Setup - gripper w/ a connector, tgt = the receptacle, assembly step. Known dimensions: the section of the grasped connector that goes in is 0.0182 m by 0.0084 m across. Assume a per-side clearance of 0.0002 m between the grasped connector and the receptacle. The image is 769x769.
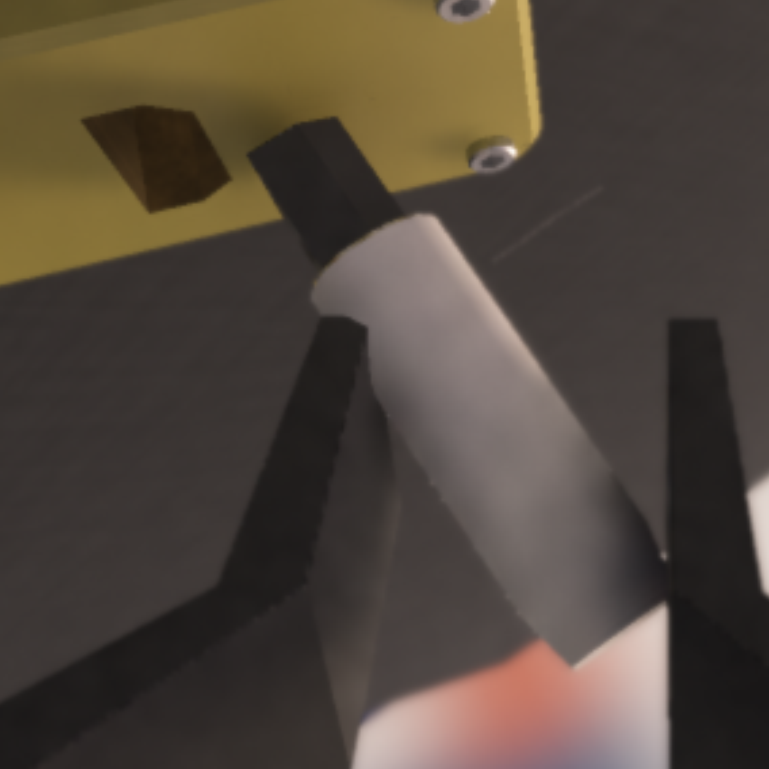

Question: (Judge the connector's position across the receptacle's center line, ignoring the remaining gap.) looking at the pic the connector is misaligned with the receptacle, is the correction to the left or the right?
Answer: to the left

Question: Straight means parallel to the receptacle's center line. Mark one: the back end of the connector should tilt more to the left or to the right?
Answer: left
